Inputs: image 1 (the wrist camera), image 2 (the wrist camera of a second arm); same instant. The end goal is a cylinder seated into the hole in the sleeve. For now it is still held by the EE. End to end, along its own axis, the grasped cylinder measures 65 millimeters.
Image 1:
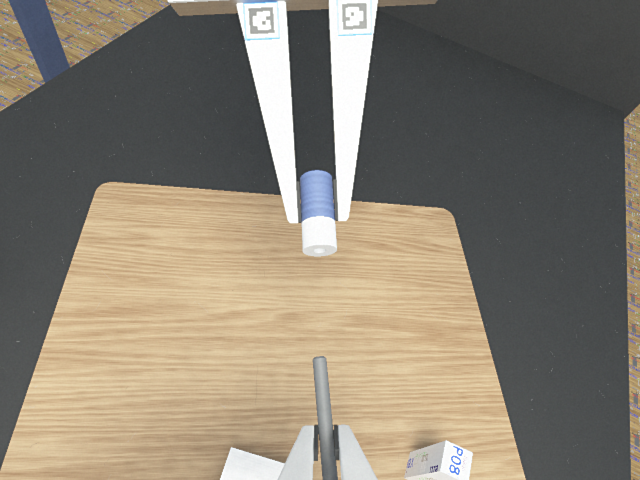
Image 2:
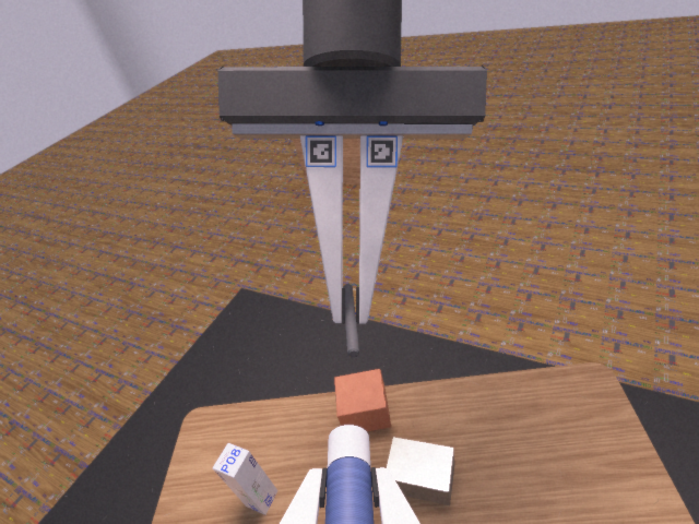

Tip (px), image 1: (319, 356)
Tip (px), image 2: (353, 354)
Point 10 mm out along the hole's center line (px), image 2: (348, 420)
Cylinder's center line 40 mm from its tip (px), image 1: (328, 455)
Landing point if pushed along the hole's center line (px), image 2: (355, 436)
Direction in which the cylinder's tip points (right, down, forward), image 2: [0.05, 0.49, -0.87]
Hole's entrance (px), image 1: (319, 250)

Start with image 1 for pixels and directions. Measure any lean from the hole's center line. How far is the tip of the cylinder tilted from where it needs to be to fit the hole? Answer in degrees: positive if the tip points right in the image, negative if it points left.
-2°

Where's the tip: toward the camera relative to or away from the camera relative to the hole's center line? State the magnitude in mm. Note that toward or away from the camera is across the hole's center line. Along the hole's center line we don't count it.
Toward, 1.5 mm
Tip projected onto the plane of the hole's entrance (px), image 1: (314, 249)
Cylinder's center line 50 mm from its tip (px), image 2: (348, 300)
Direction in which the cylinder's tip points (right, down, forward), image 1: [-0.09, -0.92, 0.37]
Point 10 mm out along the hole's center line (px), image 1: (320, 269)

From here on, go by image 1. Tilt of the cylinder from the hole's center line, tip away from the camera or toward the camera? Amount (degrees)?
0 deg
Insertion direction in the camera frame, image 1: [-0.05, -0.93, 0.37]
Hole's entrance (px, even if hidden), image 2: (348, 439)

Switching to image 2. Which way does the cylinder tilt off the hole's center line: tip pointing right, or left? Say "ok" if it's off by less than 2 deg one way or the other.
Right

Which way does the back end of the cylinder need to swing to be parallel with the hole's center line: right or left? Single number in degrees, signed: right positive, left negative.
+2
